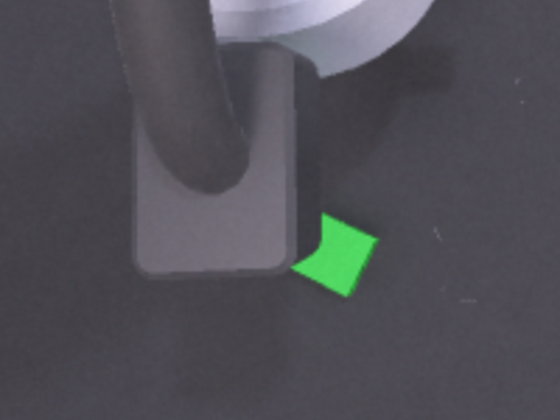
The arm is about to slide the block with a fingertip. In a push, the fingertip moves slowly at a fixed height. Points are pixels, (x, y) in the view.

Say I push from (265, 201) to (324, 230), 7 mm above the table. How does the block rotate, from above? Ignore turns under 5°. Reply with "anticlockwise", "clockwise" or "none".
clockwise
